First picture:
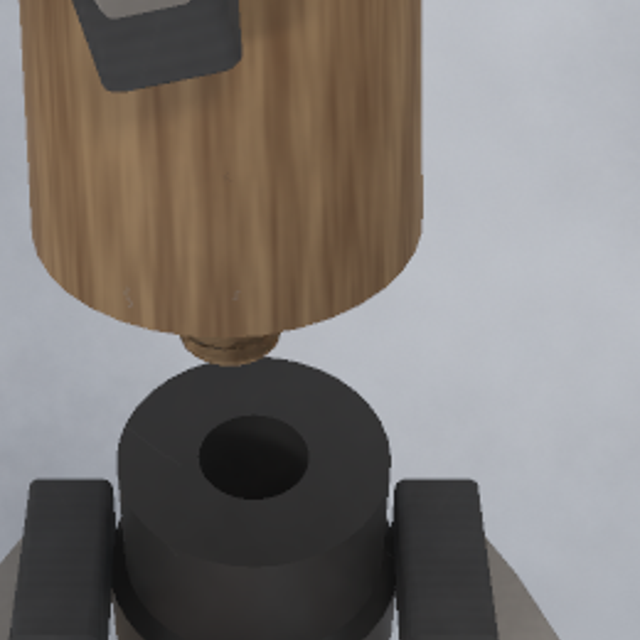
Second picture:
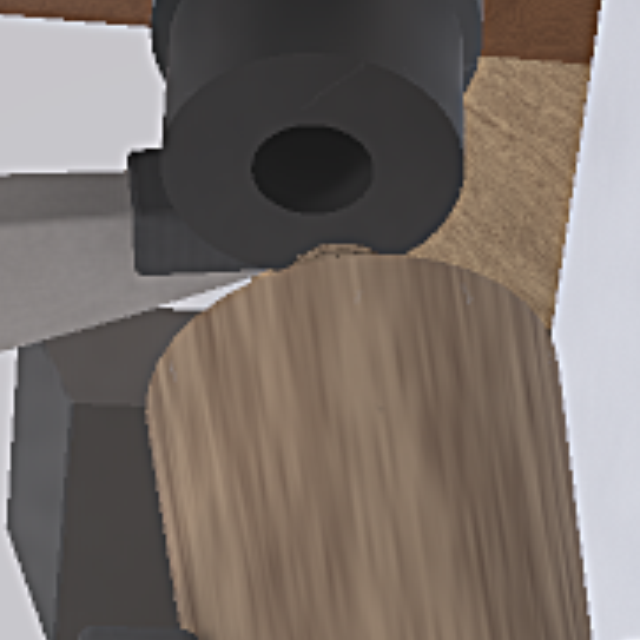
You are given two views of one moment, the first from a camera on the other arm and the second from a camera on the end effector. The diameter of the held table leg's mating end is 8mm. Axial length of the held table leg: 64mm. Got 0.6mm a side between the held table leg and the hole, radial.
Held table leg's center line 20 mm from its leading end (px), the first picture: (224, 112)
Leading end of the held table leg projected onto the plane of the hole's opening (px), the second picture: (338, 154)
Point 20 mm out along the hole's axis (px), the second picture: (306, 377)
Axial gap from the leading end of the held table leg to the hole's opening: 12.4 mm
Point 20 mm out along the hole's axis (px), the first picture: (253, 281)
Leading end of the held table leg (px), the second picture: (336, 279)
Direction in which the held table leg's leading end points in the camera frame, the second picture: [-0.10, -0.85, 0.52]

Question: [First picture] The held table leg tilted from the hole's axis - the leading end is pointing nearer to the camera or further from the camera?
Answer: Nearer

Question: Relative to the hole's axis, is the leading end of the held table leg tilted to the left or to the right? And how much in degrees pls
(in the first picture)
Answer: Right, 1°

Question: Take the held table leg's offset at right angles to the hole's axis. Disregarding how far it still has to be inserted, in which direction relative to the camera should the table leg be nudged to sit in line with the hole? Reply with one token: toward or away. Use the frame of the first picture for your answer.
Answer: toward
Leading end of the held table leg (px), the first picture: (230, 335)
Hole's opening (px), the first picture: (253, 456)
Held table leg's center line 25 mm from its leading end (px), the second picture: (375, 559)
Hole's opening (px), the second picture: (312, 170)
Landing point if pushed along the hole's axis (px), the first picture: (232, 439)
